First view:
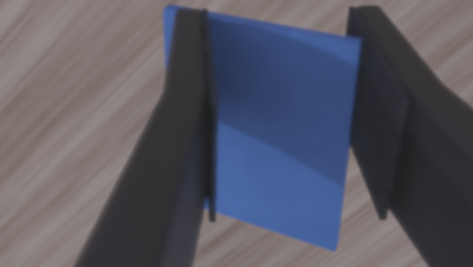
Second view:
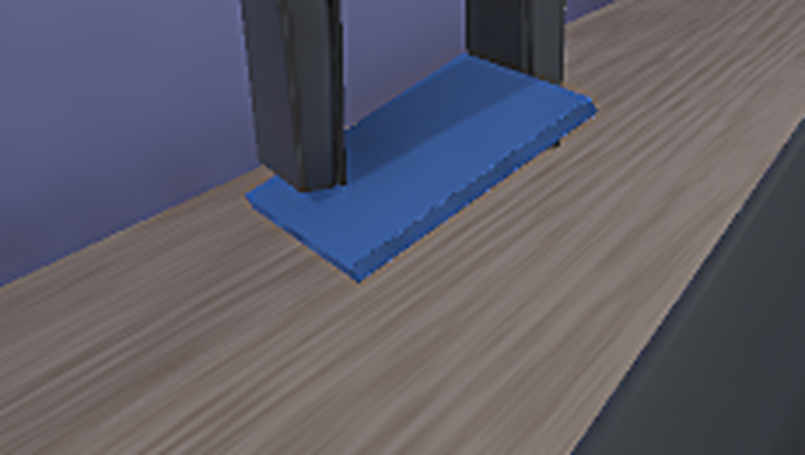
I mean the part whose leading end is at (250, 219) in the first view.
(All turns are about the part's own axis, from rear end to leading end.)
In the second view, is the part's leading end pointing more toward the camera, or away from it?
toward

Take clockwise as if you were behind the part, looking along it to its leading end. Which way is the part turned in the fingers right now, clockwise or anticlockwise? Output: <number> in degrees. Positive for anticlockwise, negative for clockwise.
-27.0
